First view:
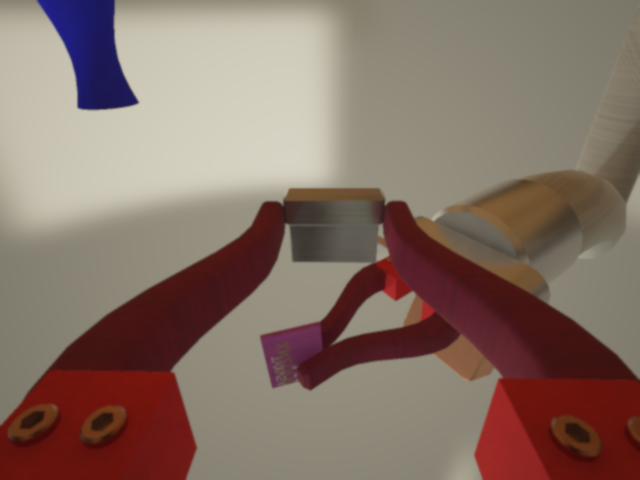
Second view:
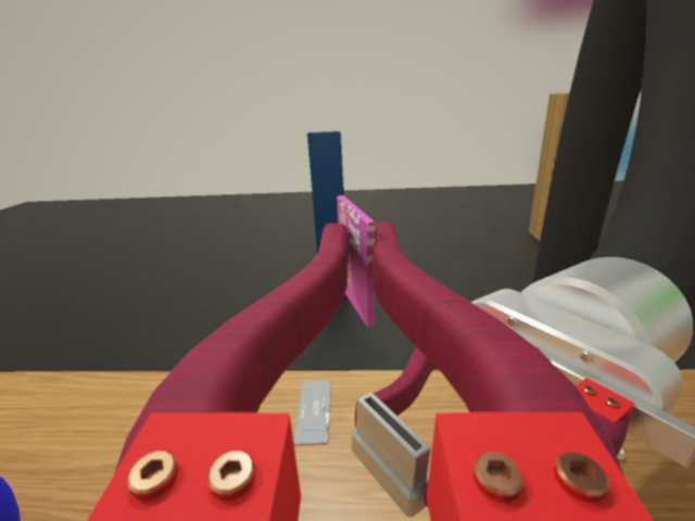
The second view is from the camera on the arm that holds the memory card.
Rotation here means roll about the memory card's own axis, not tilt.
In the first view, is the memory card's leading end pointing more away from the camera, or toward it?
toward

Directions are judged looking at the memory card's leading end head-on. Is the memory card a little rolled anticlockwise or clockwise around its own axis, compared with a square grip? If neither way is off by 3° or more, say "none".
clockwise
